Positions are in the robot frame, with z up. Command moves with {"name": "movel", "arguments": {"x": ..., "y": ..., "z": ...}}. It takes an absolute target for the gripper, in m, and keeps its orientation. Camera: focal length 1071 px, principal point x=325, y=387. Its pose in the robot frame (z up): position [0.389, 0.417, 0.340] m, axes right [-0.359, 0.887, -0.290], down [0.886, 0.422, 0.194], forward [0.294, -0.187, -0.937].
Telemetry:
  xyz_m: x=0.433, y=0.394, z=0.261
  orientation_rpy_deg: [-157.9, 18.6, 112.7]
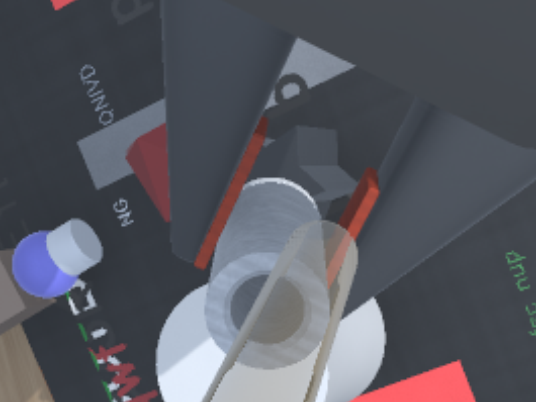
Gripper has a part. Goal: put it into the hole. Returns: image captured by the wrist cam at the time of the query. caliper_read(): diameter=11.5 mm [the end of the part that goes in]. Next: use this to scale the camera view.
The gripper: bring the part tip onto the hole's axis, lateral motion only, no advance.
{"name": "movel", "arguments": {"x": 0.447, "y": 0.390, "z": 0.261}}
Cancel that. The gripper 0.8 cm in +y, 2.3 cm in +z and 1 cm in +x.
{"name": "movel", "arguments": {"x": 0.443, "y": 0.402, "z": 0.284}}
